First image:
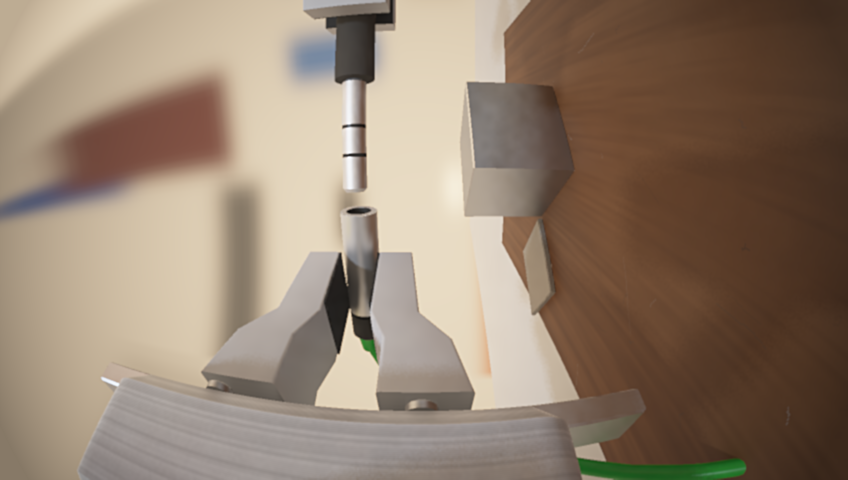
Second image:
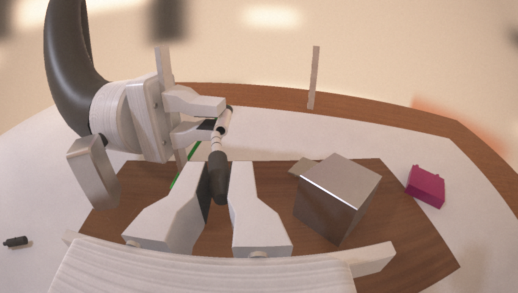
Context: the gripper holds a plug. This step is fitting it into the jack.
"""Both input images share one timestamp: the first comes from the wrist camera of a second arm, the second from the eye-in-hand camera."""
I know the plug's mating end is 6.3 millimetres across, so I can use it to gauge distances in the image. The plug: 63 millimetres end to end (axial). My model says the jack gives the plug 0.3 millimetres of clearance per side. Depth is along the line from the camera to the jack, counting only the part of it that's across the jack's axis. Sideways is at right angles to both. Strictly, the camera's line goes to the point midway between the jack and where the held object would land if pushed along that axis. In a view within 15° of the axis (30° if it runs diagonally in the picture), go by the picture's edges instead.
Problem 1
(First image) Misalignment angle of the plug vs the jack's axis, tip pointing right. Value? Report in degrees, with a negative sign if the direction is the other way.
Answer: -1
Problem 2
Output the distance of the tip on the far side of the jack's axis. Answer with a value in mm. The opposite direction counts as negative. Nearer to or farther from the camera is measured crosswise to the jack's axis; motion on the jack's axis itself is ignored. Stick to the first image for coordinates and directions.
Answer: -2.5
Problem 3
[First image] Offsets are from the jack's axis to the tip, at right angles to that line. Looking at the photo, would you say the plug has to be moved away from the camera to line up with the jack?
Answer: Yes
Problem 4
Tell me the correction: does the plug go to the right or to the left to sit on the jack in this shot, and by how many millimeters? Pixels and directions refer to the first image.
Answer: To the right, 0.6 millimeters
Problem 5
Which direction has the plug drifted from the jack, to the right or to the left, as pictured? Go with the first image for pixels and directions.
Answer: It has drifted to the left.
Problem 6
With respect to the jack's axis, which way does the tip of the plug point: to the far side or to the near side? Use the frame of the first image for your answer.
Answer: near side
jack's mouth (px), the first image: x=358, y=210
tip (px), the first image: x=355, y=192
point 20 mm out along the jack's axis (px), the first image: x=355, y=137
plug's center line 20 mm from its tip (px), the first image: x=354, y=116
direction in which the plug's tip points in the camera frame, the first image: [0.01, 0.98, 0.18]
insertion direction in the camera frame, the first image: [0.00, 0.93, 0.38]
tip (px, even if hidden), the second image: x=215, y=134
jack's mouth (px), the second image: x=220, y=130
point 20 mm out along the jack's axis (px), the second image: x=216, y=145
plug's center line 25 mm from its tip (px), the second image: x=217, y=153
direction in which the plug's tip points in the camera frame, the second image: [-0.21, -0.49, 0.84]
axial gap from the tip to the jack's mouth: 5.9 mm
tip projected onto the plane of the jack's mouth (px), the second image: x=217, y=130
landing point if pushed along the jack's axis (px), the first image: x=356, y=213
